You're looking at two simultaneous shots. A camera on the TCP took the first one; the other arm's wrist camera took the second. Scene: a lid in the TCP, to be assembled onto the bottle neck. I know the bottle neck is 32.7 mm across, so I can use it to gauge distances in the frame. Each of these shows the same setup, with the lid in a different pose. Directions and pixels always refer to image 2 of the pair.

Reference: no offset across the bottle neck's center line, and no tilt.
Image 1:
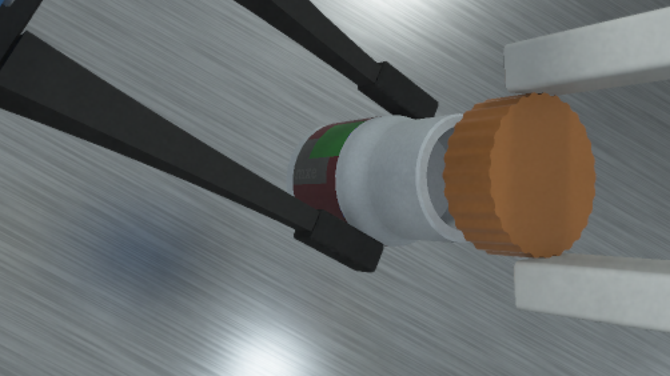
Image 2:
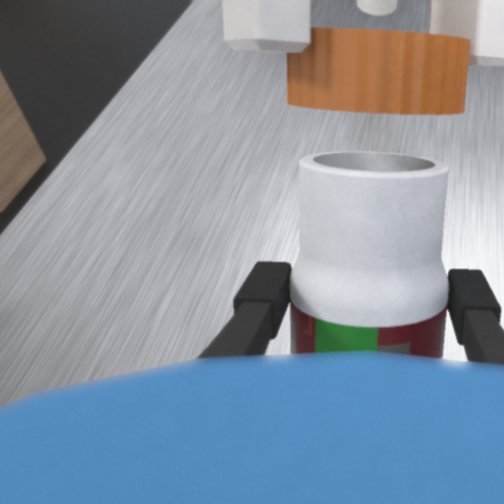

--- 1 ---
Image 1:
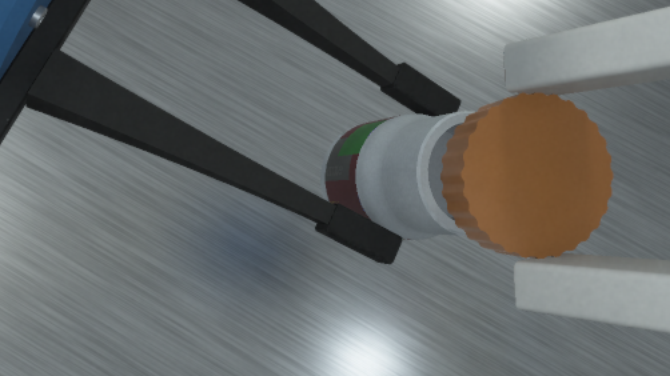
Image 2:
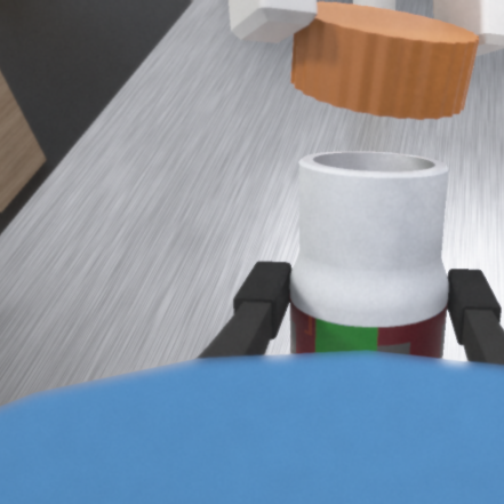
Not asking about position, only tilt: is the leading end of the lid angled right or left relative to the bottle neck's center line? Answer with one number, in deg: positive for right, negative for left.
-6
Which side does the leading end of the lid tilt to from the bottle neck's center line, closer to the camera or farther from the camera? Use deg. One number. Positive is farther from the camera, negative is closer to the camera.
12
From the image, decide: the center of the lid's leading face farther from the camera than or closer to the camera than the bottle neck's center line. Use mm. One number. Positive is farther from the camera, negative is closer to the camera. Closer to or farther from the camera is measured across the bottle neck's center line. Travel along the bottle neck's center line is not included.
2
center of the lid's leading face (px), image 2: x=378, y=91
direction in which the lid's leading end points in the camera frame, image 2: [-0.16, 0.84, 0.52]

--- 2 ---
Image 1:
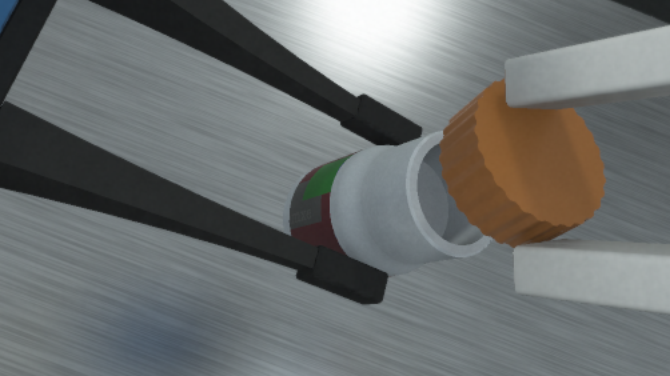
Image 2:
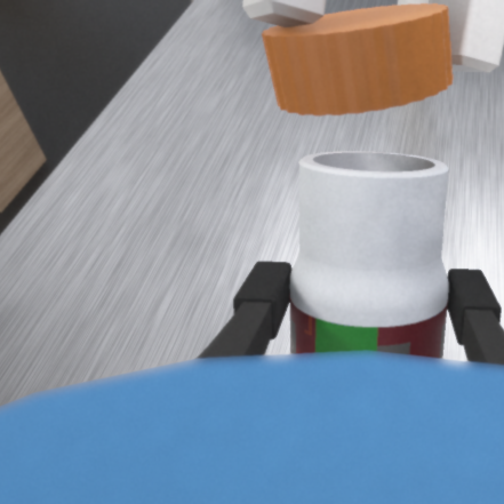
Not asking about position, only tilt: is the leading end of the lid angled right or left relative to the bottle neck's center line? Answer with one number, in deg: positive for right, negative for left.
10
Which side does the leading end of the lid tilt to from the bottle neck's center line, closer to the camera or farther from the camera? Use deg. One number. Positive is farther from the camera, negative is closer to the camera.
10
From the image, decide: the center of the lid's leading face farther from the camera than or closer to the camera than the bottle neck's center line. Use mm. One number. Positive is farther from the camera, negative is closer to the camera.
1
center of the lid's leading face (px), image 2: x=365, y=90
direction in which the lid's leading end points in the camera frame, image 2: [0.12, 0.86, 0.50]

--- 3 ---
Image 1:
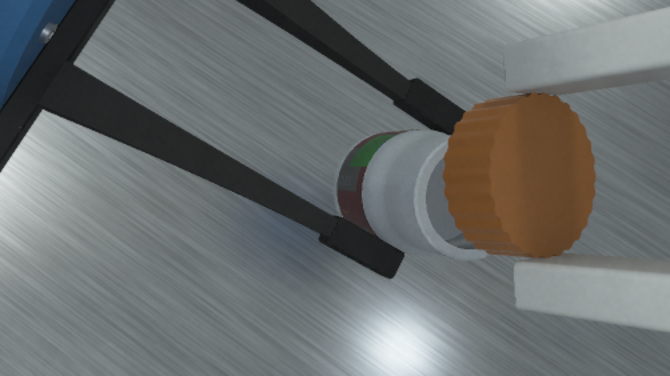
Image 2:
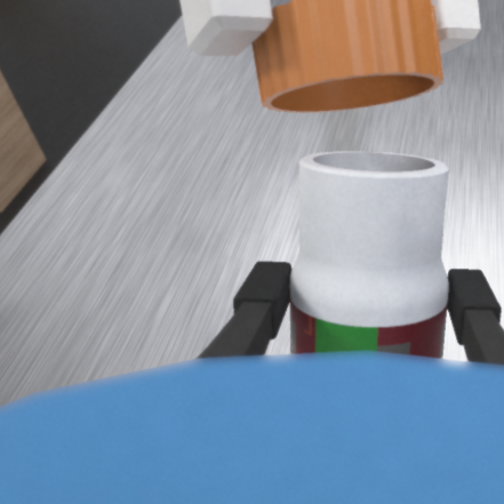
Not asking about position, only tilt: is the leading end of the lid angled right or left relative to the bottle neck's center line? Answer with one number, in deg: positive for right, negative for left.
10
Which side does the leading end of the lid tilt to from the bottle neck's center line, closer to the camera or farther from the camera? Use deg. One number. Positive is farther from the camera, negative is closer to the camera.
-12
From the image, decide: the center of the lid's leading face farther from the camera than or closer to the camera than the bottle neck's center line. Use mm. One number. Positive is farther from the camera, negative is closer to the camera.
-3
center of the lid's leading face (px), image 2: x=353, y=95
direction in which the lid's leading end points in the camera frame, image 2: [0.13, 0.98, 0.14]

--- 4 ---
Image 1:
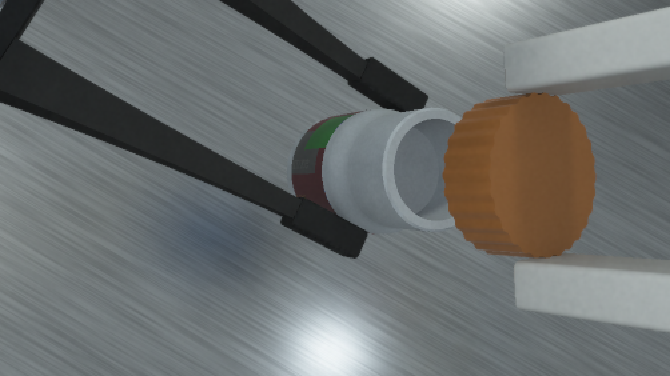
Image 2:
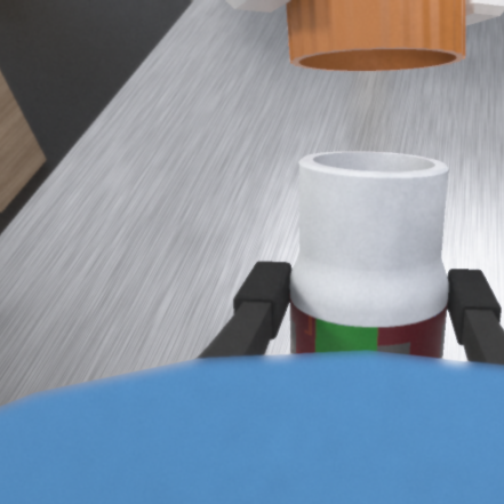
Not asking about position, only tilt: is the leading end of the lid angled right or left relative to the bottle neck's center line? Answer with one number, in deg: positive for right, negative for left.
5
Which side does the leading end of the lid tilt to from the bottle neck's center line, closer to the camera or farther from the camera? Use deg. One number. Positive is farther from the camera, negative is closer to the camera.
-6
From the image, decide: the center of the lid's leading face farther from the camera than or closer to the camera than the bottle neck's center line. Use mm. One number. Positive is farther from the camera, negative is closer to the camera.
4
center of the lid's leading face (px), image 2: x=378, y=61
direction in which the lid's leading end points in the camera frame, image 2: [0.03, 0.97, 0.23]

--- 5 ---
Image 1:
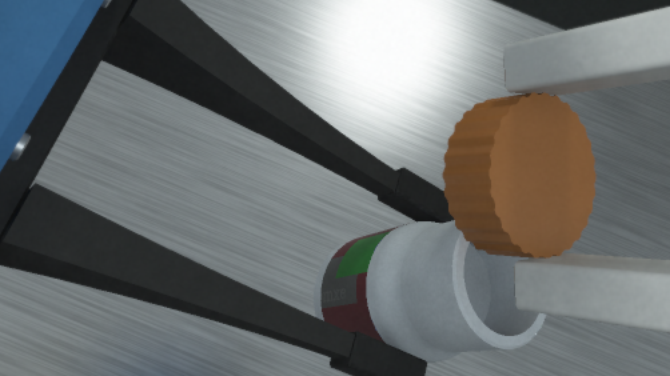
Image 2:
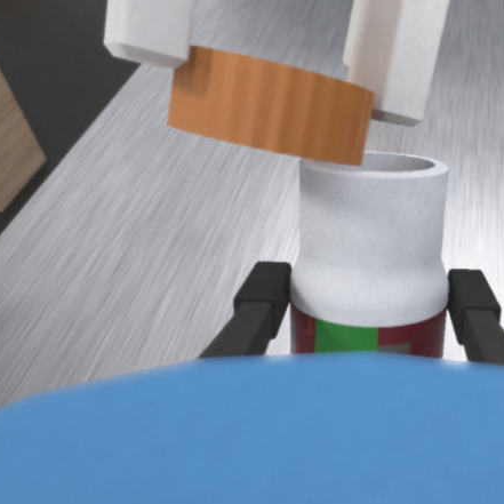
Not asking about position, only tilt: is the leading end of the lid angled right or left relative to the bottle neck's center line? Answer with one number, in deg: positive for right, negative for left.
-10
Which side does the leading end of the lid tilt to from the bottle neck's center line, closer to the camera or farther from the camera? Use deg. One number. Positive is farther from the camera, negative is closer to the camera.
-5
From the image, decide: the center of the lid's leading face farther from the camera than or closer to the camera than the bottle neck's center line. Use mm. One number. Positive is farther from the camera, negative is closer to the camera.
-9
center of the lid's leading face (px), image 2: x=268, y=145
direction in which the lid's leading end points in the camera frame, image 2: [-0.21, 0.95, 0.22]
